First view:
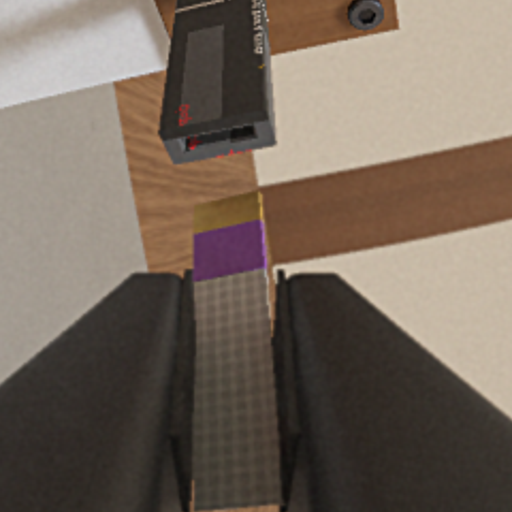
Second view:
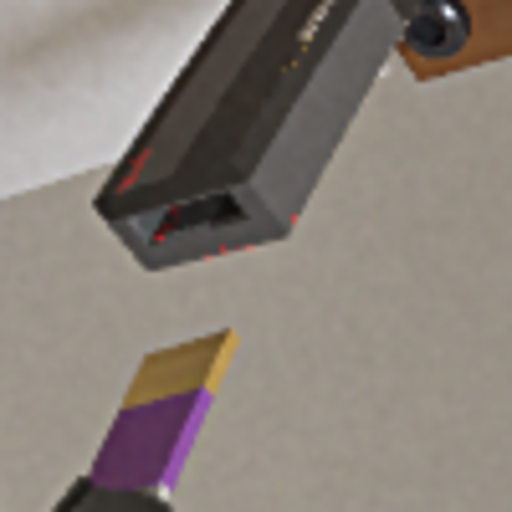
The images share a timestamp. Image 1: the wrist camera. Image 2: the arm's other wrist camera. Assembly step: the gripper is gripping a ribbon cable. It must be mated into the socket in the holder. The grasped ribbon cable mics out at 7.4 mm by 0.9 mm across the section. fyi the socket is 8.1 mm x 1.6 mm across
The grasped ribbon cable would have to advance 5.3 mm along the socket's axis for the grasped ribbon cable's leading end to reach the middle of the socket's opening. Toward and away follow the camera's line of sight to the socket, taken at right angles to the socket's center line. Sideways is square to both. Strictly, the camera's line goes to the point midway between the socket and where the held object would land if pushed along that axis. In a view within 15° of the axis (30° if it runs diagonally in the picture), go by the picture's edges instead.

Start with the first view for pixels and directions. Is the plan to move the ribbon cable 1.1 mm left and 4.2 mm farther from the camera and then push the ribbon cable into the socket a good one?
No. That move goes the wrong way. Roll the ribbon cable 3 degrees clockwise, as seen from its back end. Shift the ribbon cable 1.1 mm left and 4.2 mm closer to the camera. Then push it straight in.

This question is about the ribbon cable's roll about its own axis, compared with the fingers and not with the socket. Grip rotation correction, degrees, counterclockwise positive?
-18°

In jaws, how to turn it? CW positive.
+18°
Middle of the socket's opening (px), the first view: [217, 138]
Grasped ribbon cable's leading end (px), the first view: [227, 200]
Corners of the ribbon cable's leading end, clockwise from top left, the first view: [193, 205], [258, 189], [260, 194], [196, 209]
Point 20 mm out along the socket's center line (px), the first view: [213, 296]
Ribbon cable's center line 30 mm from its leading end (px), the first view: [236, 475]
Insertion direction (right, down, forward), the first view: [0.00, -0.66, 0.75]
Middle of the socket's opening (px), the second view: [186, 219]
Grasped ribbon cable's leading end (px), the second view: [192, 347]
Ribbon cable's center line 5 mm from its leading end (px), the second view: [157, 419]
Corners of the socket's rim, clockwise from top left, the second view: [132, 222], [227, 195], [243, 216], [148, 242]
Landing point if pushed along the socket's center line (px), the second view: [230, 275]
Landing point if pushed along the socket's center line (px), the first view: [227, 164]
